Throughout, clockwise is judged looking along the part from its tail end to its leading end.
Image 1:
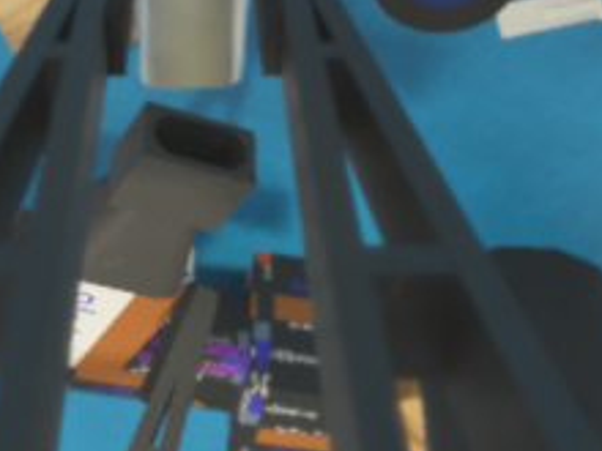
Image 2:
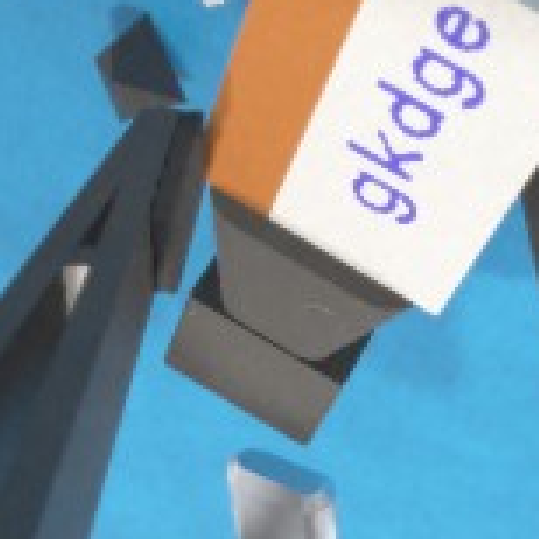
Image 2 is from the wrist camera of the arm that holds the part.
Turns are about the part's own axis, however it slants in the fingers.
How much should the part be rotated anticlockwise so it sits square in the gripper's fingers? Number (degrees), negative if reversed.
+23

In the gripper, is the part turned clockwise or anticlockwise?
clockwise
